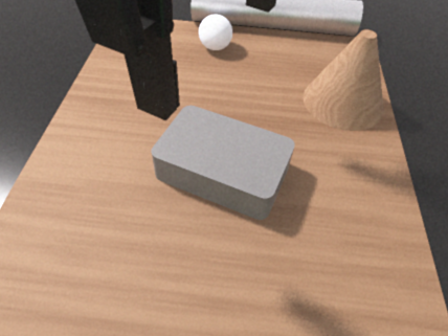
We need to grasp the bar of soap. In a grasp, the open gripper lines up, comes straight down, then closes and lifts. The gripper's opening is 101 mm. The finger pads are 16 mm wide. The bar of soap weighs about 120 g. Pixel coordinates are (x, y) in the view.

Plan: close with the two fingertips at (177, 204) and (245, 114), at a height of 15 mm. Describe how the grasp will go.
It's held firmly, and lifts cleanly.
